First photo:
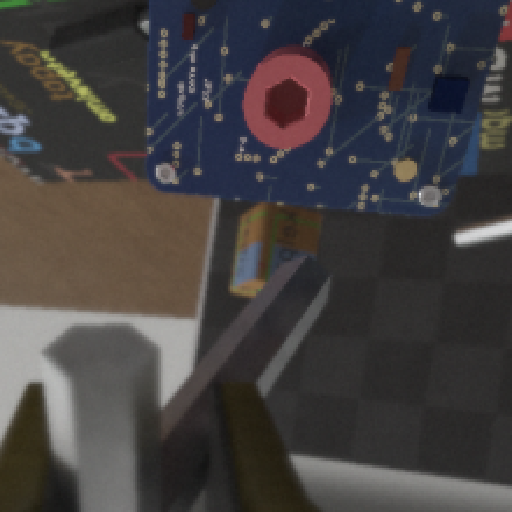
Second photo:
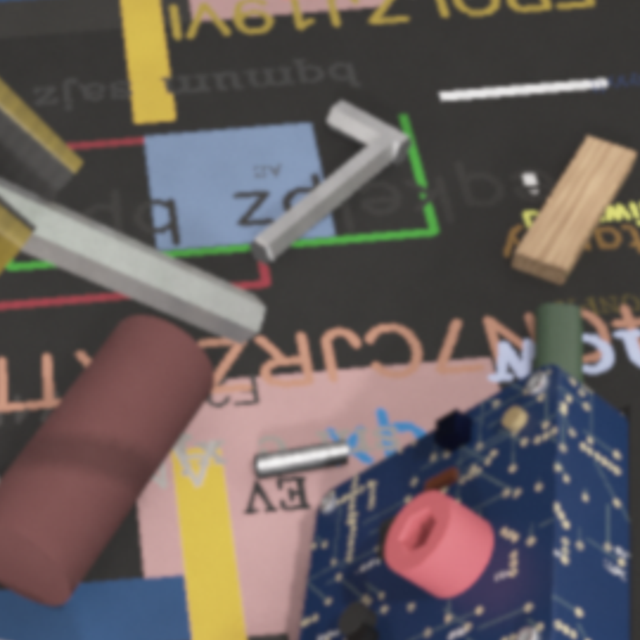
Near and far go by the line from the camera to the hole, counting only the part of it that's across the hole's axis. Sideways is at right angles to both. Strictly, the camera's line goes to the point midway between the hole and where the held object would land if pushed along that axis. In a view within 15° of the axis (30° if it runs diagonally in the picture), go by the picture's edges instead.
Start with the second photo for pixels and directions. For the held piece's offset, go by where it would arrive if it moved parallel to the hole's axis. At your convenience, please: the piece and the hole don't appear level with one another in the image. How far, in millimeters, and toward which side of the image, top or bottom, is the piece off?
Toward the top, 16.0 mm

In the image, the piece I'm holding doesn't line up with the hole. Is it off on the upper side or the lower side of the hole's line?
upper

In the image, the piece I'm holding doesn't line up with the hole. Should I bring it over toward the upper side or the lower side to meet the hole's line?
lower

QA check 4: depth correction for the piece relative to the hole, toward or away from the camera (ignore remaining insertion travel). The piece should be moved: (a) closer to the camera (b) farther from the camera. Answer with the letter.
b

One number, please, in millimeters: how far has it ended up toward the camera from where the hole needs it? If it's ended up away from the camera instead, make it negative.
+3.8 mm

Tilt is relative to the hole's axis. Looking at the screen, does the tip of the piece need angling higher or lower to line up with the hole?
Lower

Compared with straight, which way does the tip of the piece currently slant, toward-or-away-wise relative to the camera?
Away from the camera

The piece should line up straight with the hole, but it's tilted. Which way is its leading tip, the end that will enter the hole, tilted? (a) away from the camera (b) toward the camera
a
